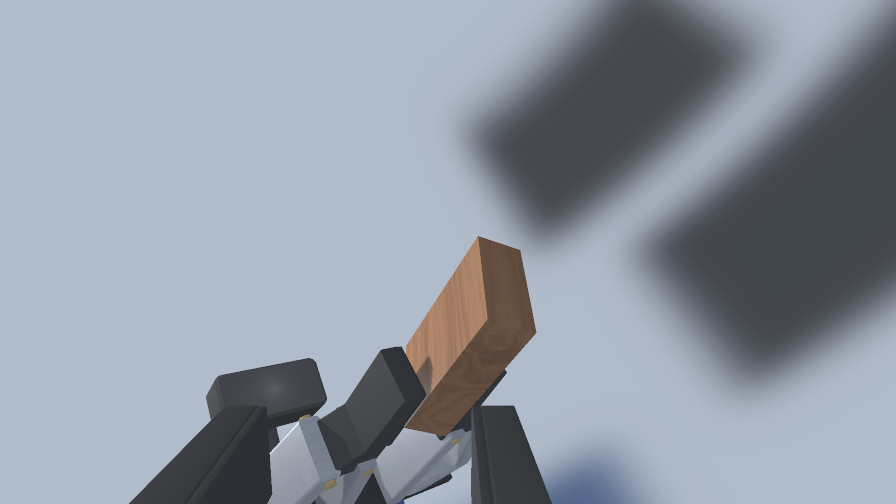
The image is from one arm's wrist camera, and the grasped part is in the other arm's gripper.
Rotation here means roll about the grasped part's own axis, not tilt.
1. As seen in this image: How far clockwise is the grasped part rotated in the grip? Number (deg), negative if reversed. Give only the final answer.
28
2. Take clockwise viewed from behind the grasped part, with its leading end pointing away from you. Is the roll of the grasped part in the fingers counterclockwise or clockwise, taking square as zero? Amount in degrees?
28° counterclockwise
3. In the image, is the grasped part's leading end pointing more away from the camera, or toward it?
toward
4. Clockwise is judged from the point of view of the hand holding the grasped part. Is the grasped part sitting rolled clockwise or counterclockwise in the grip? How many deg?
28° counterclockwise
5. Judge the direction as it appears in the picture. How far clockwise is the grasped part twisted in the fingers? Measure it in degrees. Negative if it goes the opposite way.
28
